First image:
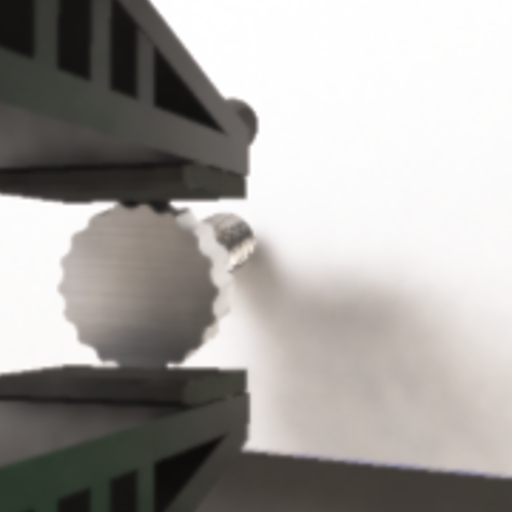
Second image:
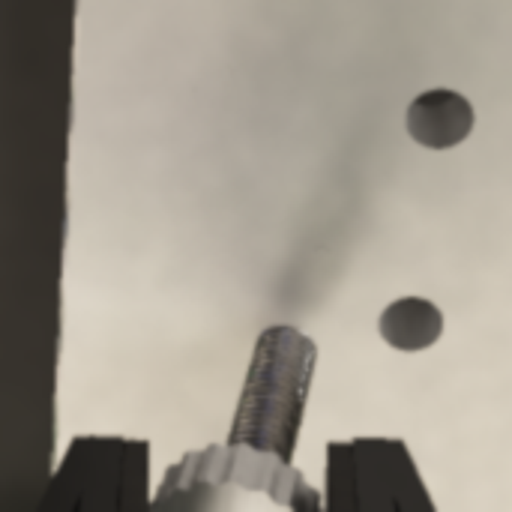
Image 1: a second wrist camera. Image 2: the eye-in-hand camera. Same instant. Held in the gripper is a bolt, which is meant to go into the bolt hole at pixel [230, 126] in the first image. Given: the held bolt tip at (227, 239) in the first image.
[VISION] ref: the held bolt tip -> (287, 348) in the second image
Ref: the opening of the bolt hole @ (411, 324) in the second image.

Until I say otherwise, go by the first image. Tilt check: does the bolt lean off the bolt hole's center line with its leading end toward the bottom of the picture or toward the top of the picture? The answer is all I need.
up

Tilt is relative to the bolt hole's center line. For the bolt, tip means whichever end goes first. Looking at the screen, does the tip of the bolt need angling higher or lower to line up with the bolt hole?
Lower

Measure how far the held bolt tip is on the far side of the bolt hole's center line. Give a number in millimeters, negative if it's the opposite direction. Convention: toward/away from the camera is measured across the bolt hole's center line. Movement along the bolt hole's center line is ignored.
-3.6

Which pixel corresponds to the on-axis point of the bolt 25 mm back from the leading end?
(136, 289)

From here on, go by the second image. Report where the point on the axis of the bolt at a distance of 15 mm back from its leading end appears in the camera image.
(256, 462)

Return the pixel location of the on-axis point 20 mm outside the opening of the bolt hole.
(434, 480)

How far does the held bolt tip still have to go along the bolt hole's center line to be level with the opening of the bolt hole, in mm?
2.8 mm

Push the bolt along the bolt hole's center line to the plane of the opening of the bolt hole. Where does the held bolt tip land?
(286, 328)

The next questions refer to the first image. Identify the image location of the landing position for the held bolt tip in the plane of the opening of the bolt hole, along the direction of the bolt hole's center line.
(235, 240)

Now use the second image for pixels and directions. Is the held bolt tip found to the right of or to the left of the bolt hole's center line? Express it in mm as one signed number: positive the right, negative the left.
-11.8

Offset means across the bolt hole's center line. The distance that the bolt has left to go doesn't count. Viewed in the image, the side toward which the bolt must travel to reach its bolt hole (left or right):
Right
